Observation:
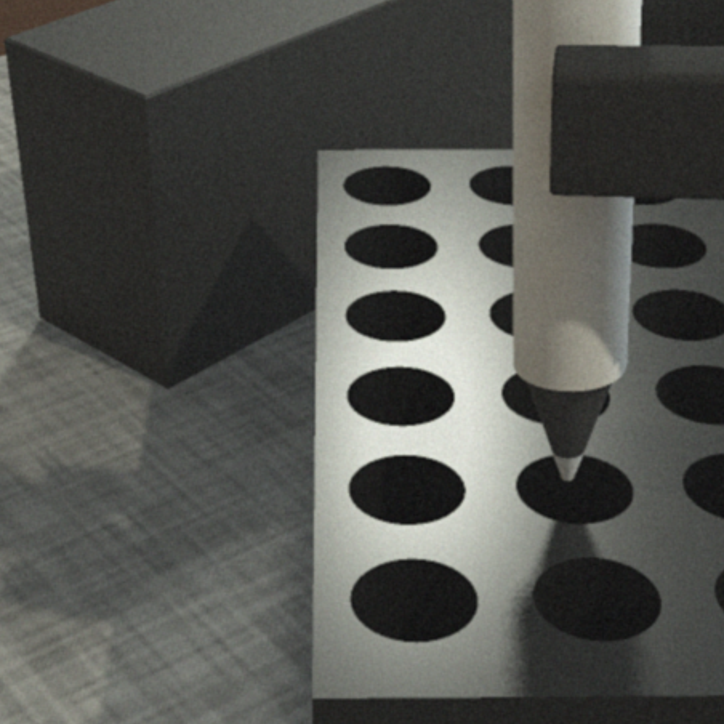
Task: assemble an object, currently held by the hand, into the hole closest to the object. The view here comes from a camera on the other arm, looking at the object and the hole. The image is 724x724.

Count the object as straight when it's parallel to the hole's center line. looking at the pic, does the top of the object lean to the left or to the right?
left
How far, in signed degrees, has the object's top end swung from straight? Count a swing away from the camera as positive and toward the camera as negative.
+3.7°
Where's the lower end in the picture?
(567, 477)
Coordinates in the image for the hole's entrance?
(574, 488)
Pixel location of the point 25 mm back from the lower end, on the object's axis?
(570, 332)
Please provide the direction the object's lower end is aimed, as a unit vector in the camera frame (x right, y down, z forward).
[0.05, 0.85, 0.53]
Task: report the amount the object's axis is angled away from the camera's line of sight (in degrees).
57.6
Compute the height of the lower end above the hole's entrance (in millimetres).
1.9
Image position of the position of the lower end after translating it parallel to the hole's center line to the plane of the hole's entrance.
(566, 487)
